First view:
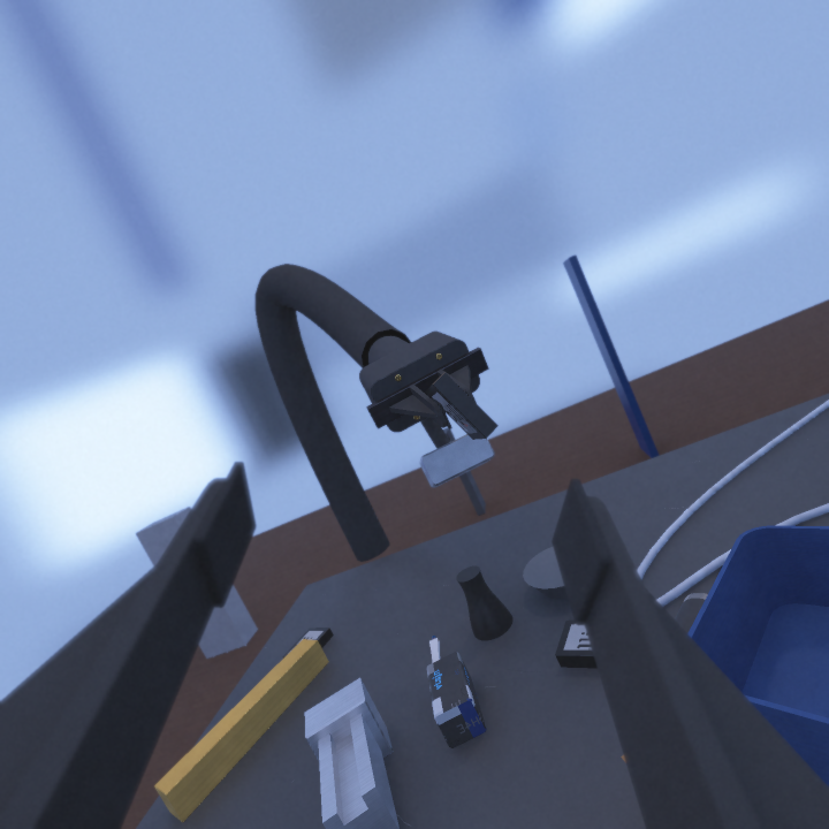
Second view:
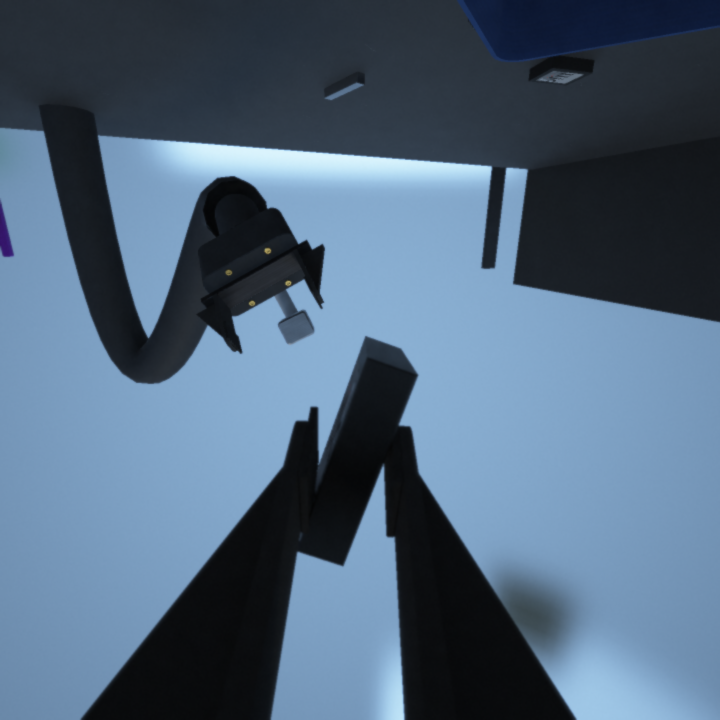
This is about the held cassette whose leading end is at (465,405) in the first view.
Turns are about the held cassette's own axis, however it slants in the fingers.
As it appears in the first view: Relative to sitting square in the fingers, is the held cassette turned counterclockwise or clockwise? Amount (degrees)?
counterclockwise, 17 deg
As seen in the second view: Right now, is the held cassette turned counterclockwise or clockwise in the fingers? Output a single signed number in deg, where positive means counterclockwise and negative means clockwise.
-17
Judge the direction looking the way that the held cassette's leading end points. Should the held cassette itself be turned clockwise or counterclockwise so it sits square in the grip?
counterclockwise
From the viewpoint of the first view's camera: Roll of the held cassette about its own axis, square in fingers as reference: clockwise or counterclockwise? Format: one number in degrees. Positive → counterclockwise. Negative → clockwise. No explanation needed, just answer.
17
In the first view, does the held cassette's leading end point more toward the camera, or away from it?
toward
